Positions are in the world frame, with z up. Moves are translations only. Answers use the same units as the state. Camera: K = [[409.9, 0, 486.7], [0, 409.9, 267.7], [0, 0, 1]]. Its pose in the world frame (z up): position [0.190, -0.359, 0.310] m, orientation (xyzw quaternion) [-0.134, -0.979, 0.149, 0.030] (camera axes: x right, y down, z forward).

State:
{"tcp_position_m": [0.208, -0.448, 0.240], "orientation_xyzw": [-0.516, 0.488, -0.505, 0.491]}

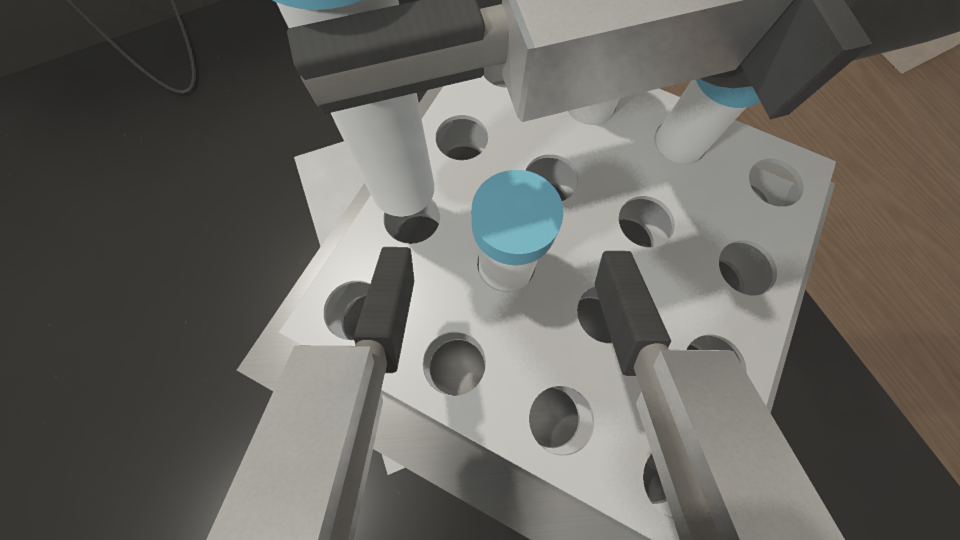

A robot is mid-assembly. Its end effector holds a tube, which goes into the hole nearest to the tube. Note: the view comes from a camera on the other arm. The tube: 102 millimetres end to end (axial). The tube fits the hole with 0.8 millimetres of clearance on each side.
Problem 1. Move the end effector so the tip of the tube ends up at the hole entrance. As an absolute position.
[0.209, -0.450, 0.210]
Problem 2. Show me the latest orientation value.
[-0.516, 0.488, -0.505, 0.491]
